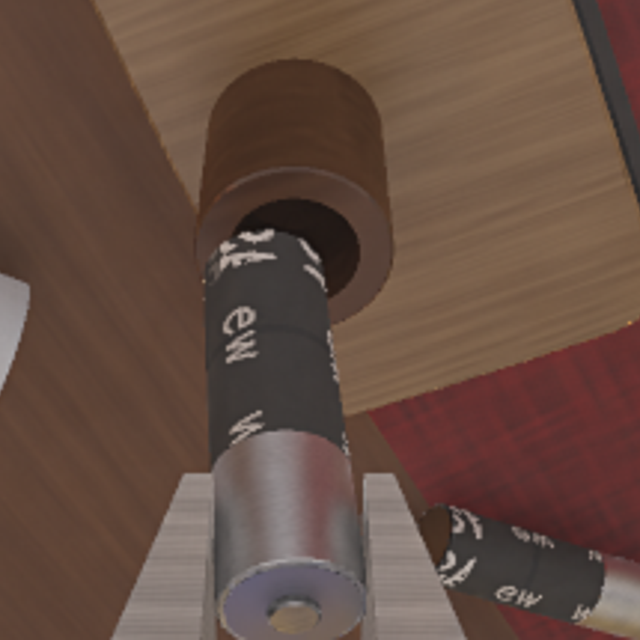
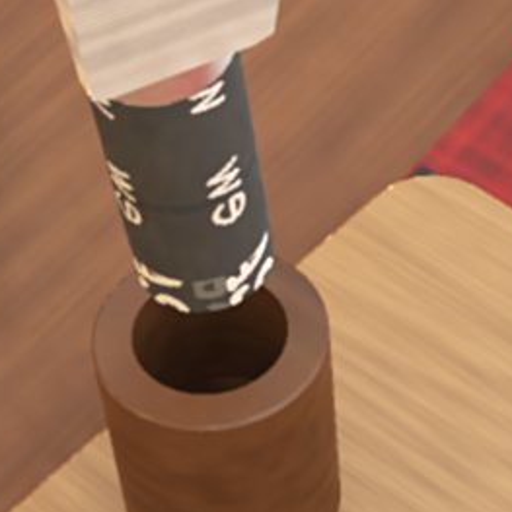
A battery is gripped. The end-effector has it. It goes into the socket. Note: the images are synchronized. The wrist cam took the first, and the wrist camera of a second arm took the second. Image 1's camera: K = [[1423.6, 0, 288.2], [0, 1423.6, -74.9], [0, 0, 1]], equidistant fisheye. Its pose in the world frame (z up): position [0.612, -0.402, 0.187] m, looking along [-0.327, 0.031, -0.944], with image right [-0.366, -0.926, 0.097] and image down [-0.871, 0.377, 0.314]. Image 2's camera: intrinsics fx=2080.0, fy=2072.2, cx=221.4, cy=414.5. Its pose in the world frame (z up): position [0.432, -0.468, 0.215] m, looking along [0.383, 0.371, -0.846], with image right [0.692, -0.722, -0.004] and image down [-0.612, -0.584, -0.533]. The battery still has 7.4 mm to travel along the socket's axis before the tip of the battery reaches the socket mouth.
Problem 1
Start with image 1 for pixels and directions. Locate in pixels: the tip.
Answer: [263, 275]
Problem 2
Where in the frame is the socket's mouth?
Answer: [294, 254]
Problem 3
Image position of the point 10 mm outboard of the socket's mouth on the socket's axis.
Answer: [293, 301]
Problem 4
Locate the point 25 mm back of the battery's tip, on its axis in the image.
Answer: [276, 423]
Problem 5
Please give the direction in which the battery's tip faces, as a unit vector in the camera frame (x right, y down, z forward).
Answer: [-0.07, -0.42, 0.90]
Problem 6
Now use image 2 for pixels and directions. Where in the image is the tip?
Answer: [204, 256]
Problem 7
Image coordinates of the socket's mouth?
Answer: [209, 332]
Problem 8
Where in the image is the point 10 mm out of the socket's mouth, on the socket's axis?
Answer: [200, 269]
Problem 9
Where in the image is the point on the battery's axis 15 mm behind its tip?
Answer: [184, 166]
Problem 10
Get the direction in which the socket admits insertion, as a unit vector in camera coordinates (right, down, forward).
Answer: [0.09, 0.60, 0.80]
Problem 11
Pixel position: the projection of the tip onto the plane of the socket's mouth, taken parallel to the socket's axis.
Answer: [211, 302]
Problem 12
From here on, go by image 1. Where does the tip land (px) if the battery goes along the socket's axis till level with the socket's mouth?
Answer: [264, 241]
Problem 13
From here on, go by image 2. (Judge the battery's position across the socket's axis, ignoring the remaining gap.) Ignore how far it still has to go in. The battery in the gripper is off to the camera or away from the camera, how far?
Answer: Away from the camera, 4.0 mm.
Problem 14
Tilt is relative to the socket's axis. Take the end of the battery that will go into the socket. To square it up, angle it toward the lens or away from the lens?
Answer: Toward the lens
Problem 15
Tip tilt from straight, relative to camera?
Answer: 6° away from the camera.
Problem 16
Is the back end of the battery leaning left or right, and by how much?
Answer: Left, 3°
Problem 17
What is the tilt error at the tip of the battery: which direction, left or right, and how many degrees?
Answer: Right, 3°
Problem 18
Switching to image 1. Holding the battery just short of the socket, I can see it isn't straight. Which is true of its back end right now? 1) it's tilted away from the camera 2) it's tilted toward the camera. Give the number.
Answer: 1
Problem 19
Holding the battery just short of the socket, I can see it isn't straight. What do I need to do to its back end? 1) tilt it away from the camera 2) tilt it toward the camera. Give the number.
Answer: 2
